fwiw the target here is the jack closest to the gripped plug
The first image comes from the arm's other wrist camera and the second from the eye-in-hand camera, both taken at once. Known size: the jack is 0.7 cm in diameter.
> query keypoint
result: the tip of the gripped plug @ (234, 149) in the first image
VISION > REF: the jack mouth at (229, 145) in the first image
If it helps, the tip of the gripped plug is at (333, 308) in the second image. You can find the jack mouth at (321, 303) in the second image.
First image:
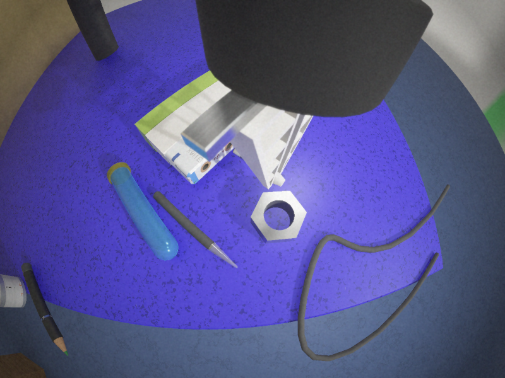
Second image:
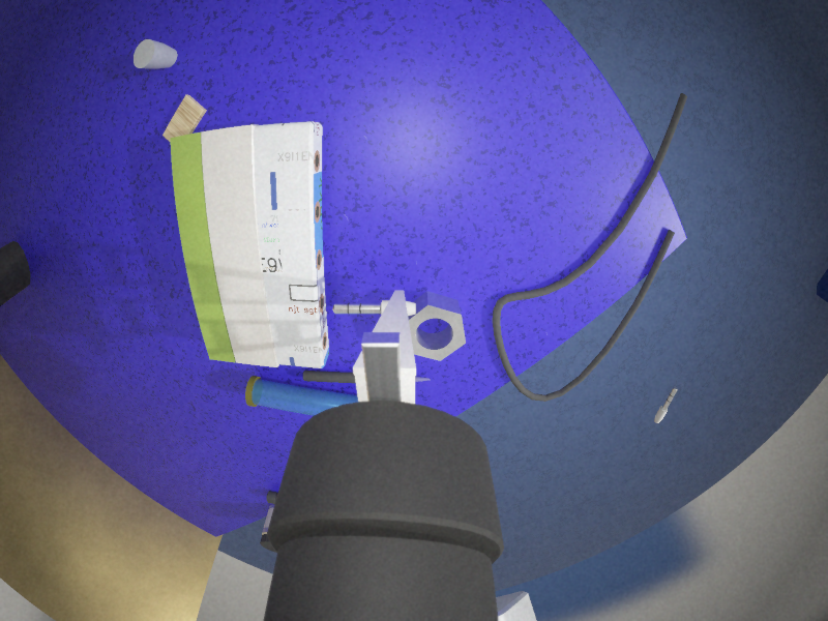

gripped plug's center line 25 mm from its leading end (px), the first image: (257, 165)
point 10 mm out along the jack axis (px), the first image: (237, 151)
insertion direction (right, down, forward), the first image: [-0.75, -0.62, 0.24]
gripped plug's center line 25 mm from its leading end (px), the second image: (373, 308)
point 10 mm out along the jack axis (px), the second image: (337, 303)
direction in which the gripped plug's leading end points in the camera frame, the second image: [-1.00, 0.00, 0.00]
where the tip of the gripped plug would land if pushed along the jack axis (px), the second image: (320, 307)
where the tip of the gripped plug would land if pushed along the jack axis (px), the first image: (227, 144)

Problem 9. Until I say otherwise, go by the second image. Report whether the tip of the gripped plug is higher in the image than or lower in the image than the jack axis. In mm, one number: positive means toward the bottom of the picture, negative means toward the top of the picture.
3.1

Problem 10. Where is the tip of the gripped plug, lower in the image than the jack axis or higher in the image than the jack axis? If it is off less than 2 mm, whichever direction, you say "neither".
lower

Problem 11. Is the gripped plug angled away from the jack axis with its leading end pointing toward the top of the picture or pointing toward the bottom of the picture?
down

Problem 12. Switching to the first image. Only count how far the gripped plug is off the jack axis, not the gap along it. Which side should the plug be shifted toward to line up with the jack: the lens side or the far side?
the far side

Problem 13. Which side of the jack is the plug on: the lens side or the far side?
the lens side
